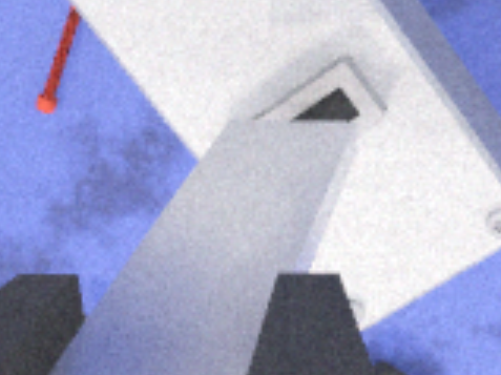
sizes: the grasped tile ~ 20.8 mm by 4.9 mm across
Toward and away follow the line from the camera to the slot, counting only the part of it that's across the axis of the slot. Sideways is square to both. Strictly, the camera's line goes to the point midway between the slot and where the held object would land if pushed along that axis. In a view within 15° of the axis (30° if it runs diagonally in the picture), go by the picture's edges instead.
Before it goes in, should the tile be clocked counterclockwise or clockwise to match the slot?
counterclockwise
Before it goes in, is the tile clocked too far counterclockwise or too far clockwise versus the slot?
clockwise
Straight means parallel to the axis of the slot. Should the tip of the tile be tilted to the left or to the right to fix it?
The tip should be tilted to the left.
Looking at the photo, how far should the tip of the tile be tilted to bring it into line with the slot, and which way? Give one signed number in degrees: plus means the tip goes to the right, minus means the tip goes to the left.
-3.2°
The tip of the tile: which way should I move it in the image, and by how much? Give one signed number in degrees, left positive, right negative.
3.2°
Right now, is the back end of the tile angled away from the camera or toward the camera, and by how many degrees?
Away from the camera, 3.8 degrees
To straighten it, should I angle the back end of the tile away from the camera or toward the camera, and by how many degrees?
Toward the camera, 3.8 degrees
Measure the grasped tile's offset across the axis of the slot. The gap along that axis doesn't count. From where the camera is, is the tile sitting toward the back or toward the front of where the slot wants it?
front
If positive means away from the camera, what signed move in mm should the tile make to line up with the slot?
+3.5 mm
